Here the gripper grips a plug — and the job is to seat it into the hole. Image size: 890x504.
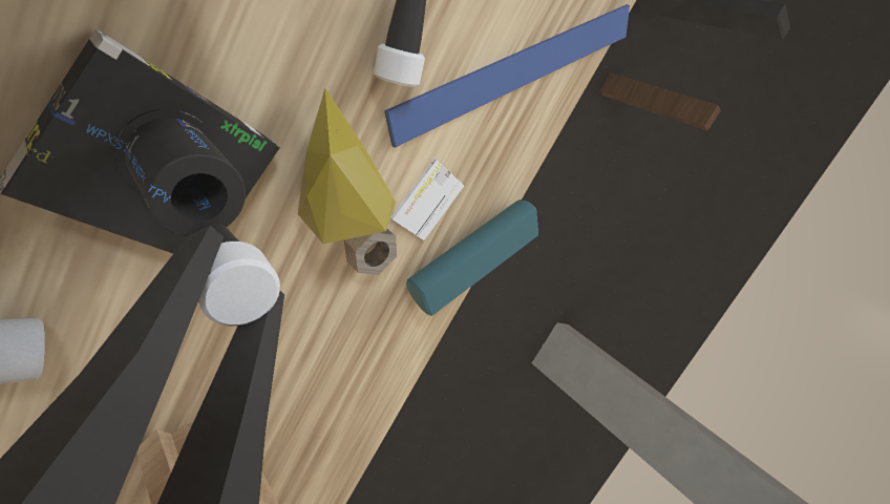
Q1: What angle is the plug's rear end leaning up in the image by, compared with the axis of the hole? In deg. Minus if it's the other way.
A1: 4
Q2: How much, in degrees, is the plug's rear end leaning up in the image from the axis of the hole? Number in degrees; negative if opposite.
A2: 4
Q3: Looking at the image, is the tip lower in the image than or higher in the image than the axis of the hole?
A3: lower
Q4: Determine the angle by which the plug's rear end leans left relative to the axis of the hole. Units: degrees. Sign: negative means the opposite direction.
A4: 3
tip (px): [211, 239]
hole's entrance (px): [200, 198]
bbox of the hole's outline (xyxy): [171, 173, 227, 221]
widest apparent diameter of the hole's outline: 57 px
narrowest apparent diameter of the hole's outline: 48 px
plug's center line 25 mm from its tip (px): [238, 288]
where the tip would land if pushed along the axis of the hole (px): [209, 236]
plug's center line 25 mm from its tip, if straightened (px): [246, 292]
